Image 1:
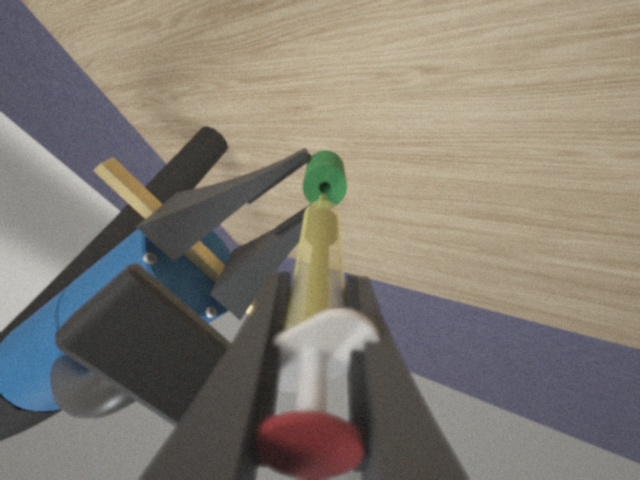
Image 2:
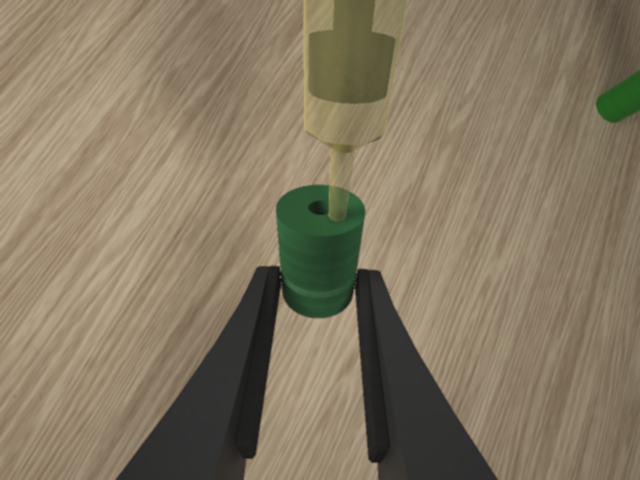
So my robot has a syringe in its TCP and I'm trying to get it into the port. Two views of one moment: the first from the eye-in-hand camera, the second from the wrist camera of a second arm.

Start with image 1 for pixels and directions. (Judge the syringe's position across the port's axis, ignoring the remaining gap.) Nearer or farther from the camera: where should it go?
nearer
